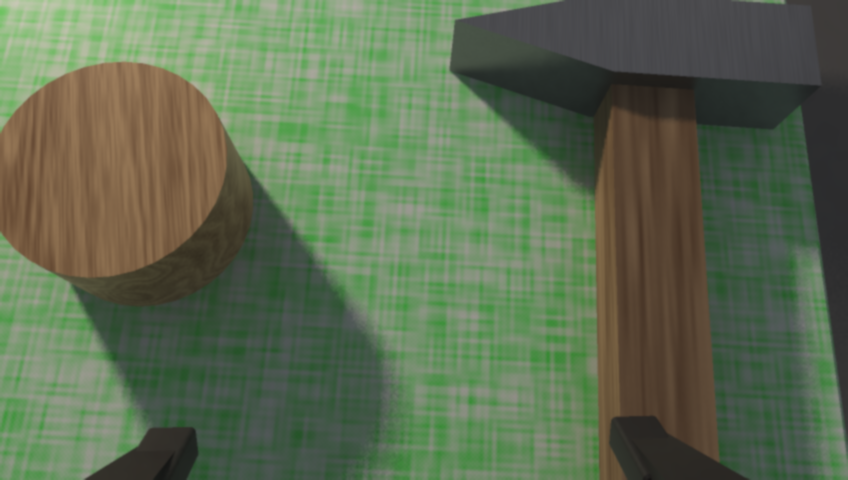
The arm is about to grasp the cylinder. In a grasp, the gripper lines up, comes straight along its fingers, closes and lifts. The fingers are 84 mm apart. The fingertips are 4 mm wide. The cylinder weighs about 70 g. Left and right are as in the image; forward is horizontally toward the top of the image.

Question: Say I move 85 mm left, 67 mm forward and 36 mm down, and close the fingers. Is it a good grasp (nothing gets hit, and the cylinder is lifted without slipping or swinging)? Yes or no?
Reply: Yes
